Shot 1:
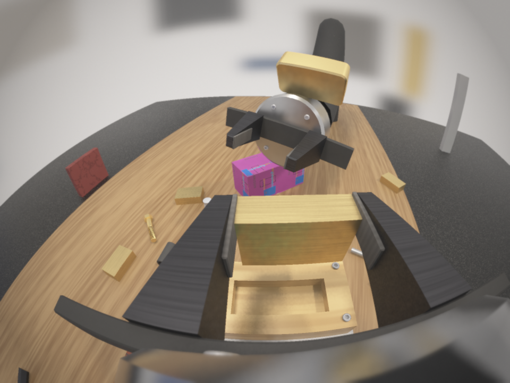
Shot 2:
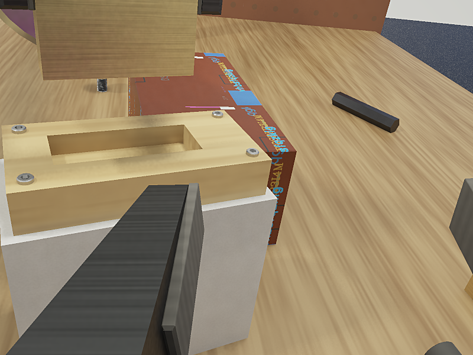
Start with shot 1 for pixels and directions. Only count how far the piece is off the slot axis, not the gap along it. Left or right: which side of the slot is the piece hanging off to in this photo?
right
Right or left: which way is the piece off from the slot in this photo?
It's off to the right.
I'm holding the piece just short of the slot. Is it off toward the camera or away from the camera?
It's off away from the camera.
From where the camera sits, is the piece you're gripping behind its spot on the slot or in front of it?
Behind
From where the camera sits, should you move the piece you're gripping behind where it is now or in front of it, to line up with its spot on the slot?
In front
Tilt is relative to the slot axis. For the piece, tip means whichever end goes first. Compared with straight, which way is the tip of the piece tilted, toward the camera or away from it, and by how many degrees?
Away from the camera, 3.0°
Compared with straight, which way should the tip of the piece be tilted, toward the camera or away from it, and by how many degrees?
Toward the camera, 3.0°
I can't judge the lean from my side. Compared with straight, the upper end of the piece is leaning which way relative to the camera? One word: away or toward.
toward
